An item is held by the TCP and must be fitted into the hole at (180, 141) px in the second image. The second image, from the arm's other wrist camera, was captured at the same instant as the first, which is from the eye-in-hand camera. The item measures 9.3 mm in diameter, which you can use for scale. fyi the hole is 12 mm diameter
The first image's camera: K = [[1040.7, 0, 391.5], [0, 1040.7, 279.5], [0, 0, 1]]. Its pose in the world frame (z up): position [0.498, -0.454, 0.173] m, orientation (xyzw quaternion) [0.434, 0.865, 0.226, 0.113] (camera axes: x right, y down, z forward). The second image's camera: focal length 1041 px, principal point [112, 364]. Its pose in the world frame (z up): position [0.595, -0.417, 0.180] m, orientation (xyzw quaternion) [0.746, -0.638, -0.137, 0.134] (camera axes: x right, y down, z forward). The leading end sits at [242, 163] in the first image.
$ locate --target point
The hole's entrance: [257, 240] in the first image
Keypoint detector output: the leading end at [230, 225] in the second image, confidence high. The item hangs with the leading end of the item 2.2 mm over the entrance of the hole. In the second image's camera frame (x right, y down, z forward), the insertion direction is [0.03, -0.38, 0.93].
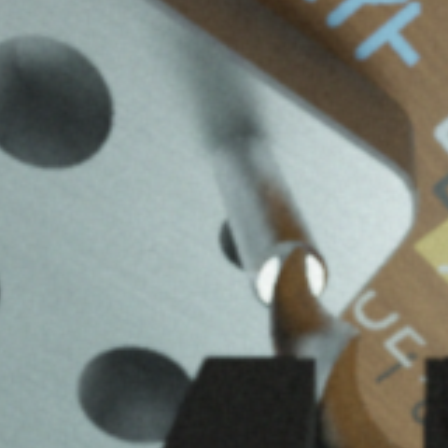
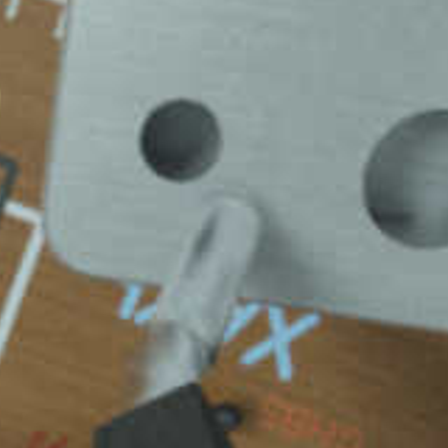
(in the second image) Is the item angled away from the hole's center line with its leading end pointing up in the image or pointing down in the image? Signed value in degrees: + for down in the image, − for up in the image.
-8

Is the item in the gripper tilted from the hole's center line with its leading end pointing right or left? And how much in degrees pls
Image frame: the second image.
13° right

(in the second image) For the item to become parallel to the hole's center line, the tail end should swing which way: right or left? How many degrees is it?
13° right

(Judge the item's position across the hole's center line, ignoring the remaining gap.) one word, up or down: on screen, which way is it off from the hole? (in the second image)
down
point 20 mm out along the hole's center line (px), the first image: [241, 306]
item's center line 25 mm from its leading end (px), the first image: [271, 233]
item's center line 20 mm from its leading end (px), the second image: [205, 284]
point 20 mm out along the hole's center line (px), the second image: [185, 169]
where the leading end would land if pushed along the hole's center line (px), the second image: [229, 221]
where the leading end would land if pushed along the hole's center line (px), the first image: [244, 157]

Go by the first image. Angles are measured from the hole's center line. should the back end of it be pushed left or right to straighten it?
left

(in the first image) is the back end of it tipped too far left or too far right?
right

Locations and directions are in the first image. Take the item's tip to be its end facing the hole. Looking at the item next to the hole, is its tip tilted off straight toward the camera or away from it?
Its tip is tilted off away from the camera.
